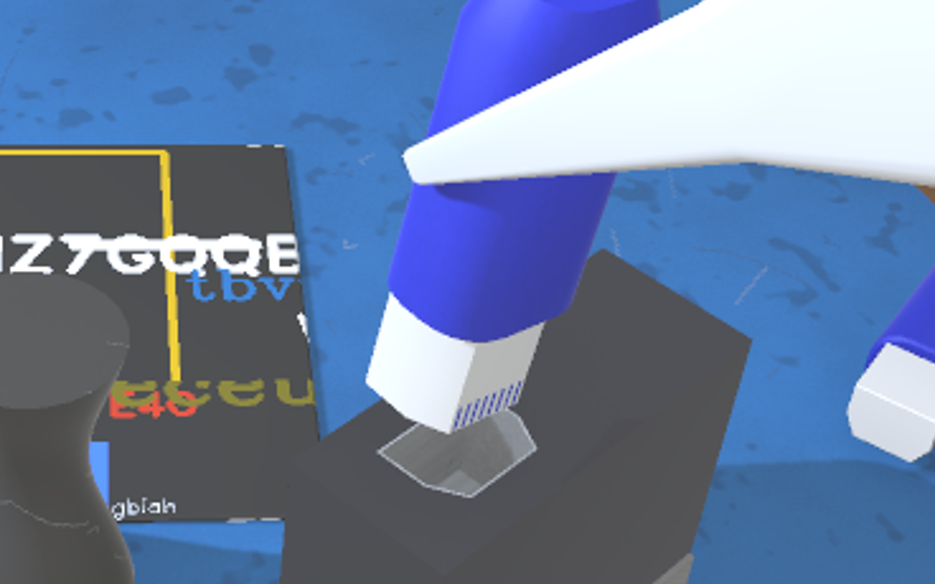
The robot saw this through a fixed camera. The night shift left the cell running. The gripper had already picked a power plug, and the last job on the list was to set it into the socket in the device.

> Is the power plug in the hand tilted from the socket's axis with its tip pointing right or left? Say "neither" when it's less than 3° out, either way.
Left
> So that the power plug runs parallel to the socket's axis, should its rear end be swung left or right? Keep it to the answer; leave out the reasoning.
Left
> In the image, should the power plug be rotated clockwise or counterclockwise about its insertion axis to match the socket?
counterclockwise
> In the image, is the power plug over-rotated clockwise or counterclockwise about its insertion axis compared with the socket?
clockwise
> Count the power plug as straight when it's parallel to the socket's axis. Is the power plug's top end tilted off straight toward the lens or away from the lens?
Away from the lens, 5.7 degrees.
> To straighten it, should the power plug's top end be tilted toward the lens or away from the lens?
Toward the lens, 5.7 degrees.
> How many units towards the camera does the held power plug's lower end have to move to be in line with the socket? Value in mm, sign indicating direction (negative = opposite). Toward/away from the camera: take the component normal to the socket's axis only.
-4
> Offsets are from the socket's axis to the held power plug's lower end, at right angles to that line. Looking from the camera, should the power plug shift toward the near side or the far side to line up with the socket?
Far side
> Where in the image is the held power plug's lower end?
(448, 391)
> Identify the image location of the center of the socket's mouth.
(464, 445)
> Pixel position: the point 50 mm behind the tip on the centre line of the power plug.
(563, 23)
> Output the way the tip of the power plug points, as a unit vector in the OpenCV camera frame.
[-0.18, 0.75, 0.63]
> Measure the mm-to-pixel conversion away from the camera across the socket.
5.6
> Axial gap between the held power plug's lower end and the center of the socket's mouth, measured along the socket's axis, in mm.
12 mm
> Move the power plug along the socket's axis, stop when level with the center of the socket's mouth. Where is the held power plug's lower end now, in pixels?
(436, 464)
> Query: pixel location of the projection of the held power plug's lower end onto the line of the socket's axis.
(476, 372)
